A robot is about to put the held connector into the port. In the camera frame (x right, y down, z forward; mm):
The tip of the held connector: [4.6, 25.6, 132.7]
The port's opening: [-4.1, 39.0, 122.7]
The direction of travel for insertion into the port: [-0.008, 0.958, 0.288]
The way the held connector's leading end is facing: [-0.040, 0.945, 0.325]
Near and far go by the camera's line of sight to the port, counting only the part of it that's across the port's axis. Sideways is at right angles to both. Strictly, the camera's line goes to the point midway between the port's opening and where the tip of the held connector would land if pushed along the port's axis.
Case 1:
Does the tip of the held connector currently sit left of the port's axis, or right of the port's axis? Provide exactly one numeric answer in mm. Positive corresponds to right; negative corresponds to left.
8.5
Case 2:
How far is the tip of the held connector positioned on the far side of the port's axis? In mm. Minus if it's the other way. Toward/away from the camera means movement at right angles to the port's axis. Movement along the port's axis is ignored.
13.4
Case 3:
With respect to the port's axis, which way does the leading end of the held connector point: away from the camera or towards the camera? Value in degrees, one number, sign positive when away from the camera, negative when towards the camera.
2.2
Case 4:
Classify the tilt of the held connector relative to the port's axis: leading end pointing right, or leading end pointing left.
Left
